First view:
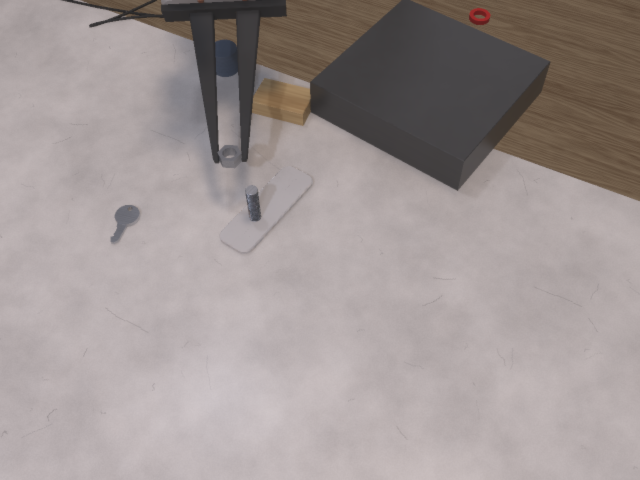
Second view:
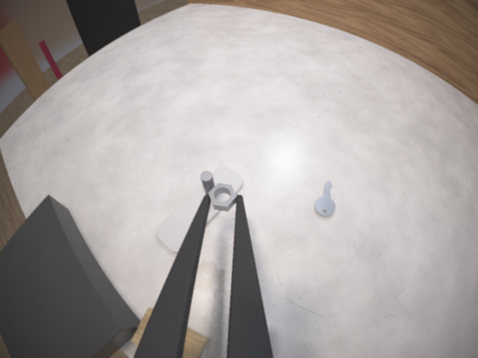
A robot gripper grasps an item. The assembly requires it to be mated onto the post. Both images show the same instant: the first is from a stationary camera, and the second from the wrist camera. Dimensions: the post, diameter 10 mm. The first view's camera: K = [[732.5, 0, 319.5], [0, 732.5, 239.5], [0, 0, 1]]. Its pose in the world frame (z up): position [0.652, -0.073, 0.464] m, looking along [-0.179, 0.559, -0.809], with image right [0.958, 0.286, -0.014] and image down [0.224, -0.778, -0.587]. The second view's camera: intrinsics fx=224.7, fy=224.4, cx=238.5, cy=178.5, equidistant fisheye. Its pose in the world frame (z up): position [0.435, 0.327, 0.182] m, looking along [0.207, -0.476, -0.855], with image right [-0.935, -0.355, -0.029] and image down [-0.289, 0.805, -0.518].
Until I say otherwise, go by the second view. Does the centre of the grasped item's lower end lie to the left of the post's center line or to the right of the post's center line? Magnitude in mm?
7.7 mm right
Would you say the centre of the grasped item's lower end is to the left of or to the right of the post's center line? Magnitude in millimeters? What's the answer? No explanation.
7.7 mm right
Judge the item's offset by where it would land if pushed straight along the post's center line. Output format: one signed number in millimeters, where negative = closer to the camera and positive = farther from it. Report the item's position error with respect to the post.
-27.6
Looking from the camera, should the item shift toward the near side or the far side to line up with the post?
Far side
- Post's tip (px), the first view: [251, 189]
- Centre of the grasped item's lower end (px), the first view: [230, 160]
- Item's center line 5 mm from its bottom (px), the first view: [229, 155]
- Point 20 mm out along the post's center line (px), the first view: [249, 172]
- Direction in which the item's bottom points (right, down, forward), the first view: [0.01, 0.59, 0.81]
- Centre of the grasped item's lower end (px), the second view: [223, 200]
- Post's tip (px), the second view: [206, 175]
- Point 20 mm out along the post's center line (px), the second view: [201, 160]
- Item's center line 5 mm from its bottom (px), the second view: [222, 196]
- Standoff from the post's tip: 7.3 mm
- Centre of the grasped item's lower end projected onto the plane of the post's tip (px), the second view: [224, 204]
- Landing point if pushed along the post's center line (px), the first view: [231, 166]
